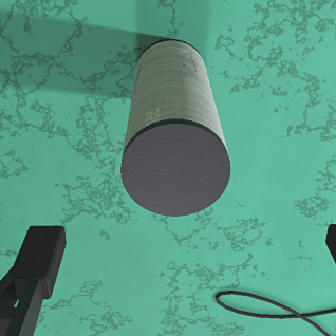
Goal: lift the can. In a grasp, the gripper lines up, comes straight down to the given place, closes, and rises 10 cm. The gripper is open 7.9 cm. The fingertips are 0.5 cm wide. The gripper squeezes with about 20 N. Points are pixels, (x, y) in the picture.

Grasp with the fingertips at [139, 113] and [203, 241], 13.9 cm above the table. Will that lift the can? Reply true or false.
false
